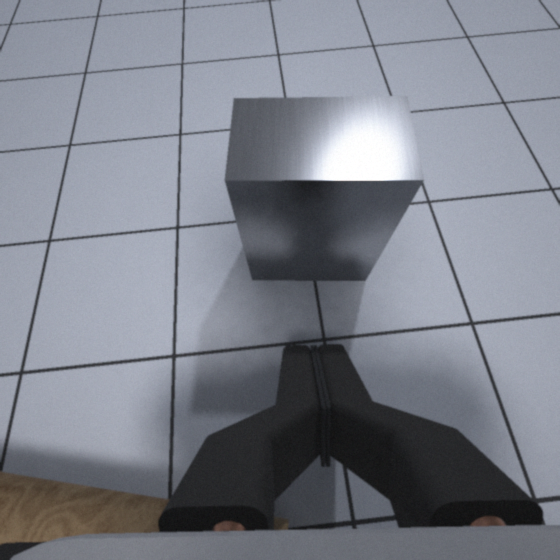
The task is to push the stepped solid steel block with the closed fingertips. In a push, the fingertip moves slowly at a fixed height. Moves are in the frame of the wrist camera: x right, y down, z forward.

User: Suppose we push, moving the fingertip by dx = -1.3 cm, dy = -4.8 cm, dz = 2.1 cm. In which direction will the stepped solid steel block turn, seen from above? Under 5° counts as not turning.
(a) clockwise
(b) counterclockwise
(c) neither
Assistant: a
